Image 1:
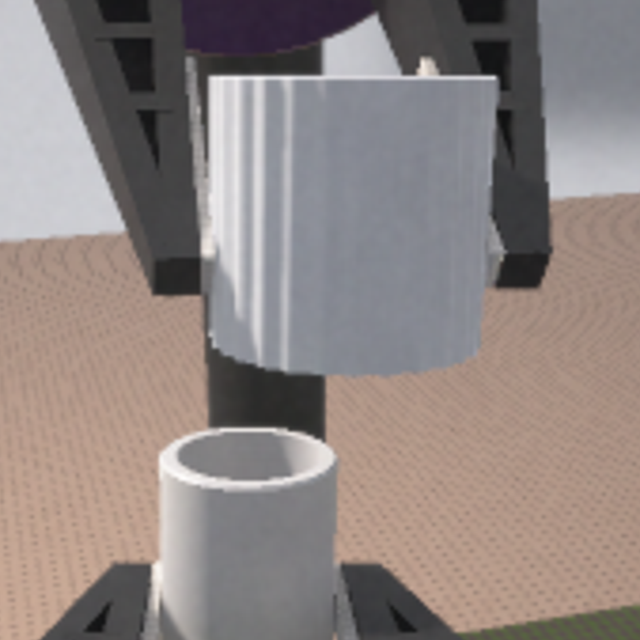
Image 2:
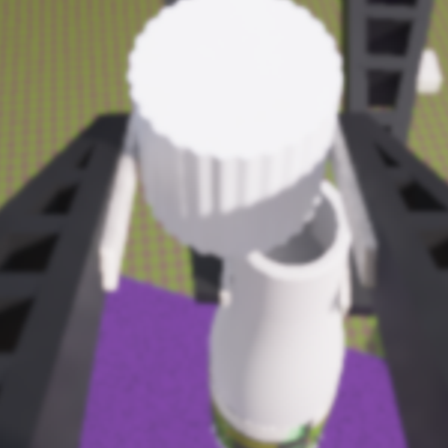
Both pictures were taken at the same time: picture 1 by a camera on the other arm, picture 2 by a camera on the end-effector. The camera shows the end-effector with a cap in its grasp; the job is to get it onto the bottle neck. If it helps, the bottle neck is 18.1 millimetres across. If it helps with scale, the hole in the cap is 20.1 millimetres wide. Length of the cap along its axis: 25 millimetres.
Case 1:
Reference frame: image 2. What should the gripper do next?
Move the cap 9.2 mm to the right. Then push it straight on.
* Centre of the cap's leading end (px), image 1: (343, 340)
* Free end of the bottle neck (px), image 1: (248, 454)
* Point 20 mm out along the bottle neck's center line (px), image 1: (250, 258)
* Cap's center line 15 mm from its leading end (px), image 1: (348, 185)
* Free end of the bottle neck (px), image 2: (291, 221)
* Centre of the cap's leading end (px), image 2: (233, 172)
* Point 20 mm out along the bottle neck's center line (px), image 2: (300, 150)
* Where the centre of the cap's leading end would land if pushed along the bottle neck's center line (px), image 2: (232, 213)
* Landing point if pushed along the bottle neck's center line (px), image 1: (340, 456)

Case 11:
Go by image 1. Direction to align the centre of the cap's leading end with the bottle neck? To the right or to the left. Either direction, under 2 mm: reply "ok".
Left
